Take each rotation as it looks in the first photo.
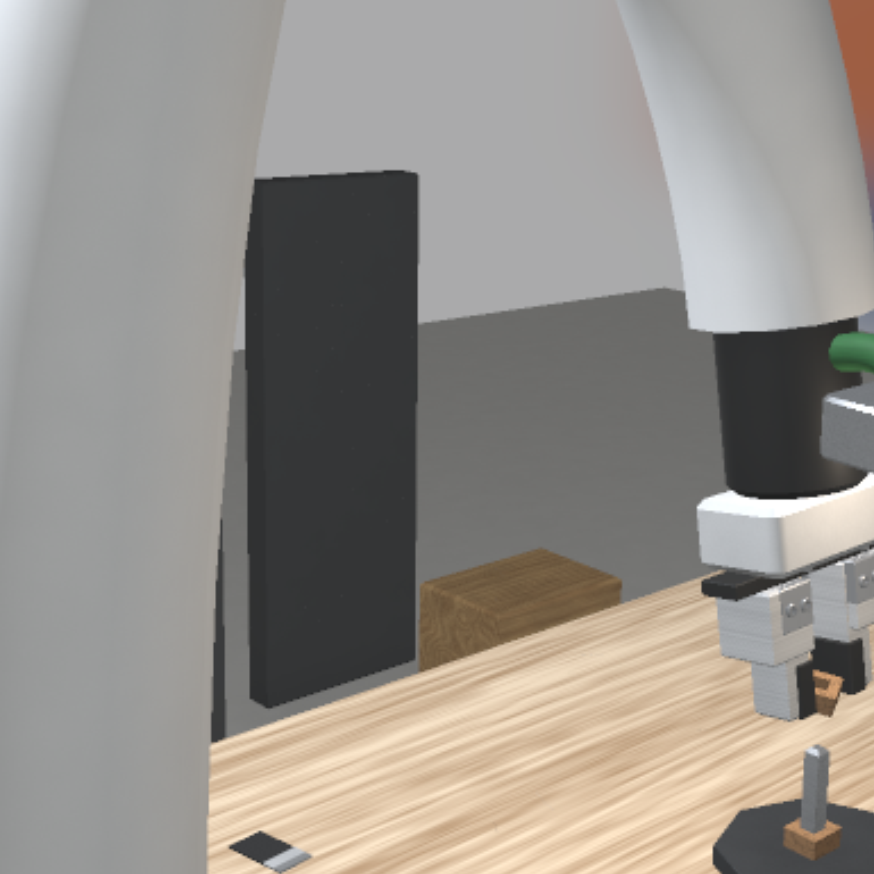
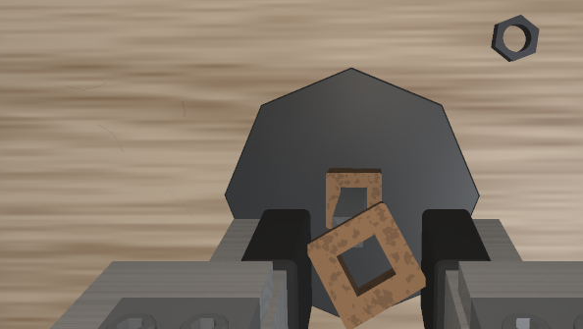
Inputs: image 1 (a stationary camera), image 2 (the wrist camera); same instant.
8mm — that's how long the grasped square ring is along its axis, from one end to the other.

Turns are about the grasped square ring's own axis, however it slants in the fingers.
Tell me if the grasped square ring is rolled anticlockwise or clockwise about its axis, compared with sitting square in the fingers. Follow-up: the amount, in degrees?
29 deg anticlockwise
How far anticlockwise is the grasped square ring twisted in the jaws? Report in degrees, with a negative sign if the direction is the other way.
29
